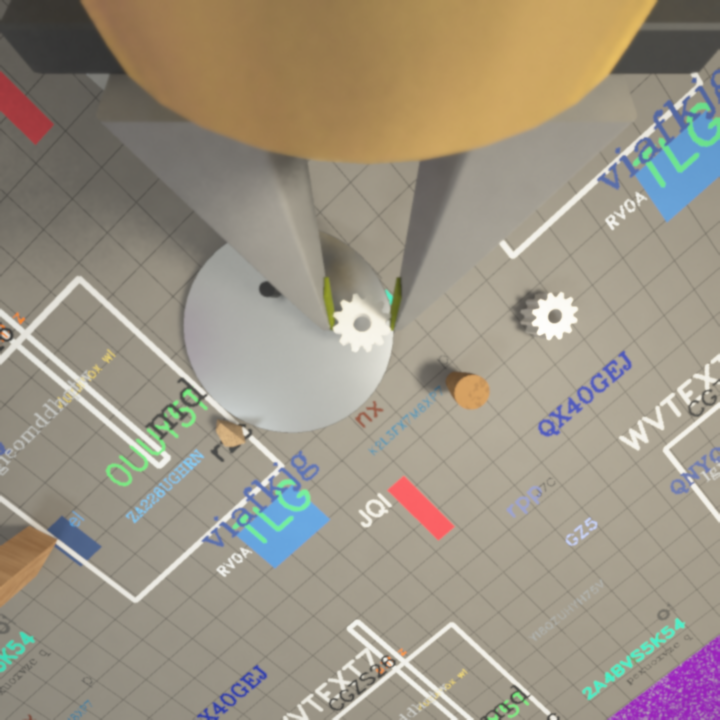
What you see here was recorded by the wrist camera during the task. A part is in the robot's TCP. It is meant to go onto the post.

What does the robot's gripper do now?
Tilt the part's rear end 3.1° right and 9.5° down in the image, pivoting on its leading end. Move the part 47.1 mm left and 17.8 mm up in the image. Then push it straight on.
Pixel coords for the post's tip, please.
[266, 289]
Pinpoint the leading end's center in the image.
[361, 325]
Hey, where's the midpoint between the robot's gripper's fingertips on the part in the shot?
[362, 322]
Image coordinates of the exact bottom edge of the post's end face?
[267, 297]
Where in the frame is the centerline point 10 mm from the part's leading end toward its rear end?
[362, 323]
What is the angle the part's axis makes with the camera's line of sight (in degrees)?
5.9
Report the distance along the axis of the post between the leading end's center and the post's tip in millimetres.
Unclear from nearly end-on: roughly 0 to 17 mm. A look from the side would settle it.
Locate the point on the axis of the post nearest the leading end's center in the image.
[265, 289]
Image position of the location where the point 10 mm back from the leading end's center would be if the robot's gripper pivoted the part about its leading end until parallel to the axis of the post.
[363, 326]
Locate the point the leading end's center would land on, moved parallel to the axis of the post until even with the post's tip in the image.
[361, 325]
